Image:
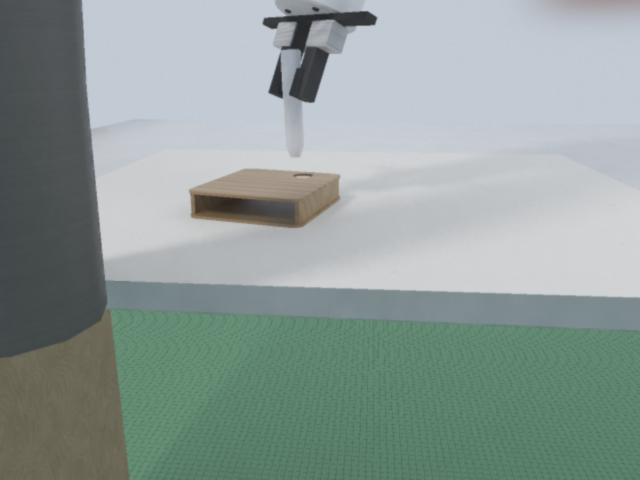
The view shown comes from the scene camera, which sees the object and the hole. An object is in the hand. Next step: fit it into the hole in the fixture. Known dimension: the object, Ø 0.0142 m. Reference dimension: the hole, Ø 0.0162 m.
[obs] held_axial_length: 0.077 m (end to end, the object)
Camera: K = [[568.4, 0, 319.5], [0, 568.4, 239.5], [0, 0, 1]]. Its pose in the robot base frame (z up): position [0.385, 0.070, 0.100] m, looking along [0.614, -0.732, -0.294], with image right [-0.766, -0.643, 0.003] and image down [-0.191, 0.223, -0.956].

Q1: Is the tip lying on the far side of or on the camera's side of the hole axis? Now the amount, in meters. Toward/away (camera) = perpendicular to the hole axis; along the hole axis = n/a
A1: Hard to tell from this view: probably between 0.0140 m to the camera's side and 0.0040 m to the far side. I'd look again from closer, or from another side.
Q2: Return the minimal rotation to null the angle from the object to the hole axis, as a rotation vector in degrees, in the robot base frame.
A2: [-1, -4, 0]
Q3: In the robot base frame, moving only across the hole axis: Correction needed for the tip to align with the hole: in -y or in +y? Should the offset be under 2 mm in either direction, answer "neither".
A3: -y
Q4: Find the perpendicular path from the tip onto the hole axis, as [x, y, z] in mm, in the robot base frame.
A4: [-3.6, -4.1, 0.0]
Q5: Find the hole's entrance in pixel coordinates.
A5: (302, 175)
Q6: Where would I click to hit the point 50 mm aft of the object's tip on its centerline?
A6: (292, 89)
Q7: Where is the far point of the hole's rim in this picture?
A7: (302, 173)
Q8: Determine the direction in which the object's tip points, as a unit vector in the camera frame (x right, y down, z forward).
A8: [0.04, 0.97, 0.24]
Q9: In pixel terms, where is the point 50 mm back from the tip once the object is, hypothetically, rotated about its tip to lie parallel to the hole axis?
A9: (294, 89)
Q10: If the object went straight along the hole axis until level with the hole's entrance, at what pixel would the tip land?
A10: (295, 175)
